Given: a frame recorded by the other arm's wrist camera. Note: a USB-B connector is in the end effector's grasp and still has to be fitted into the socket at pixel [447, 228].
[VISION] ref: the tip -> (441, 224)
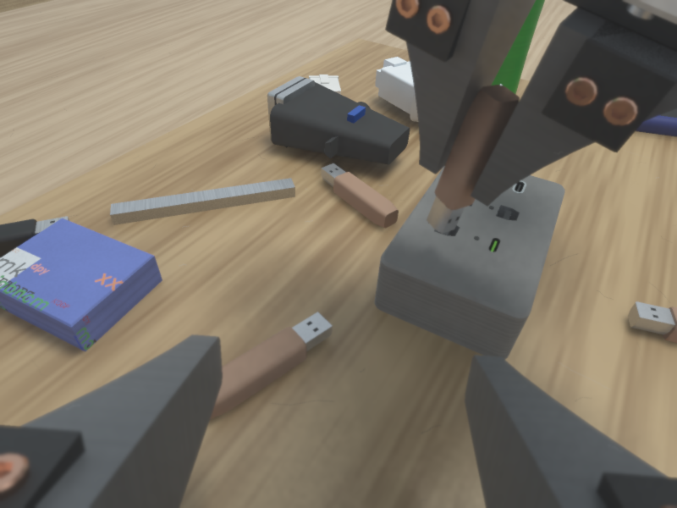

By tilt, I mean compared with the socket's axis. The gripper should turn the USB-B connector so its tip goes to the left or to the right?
So the tip goes to the right.
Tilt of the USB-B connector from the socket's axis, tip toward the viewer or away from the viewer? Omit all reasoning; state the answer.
Away
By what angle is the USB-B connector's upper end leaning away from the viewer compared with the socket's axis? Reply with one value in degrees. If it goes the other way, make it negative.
-2
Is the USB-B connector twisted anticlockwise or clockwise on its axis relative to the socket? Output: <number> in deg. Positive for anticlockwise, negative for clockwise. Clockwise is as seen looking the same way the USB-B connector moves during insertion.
-31
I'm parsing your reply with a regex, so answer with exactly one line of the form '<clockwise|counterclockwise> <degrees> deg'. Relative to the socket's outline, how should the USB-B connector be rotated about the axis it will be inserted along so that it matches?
counterclockwise 31 deg
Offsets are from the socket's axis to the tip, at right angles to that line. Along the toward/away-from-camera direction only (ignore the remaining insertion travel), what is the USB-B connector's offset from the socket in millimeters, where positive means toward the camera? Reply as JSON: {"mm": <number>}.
{"mm": 15}
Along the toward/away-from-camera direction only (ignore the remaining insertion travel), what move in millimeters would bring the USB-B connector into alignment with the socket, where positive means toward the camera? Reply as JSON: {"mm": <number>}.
{"mm": -15}
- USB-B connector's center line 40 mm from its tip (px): (487, 122)
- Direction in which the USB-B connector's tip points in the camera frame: [-0.16, 0.68, 0.72]
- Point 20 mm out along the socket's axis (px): (458, 185)
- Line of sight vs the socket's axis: 52°
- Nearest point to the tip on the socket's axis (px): (454, 201)
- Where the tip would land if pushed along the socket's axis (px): (434, 252)
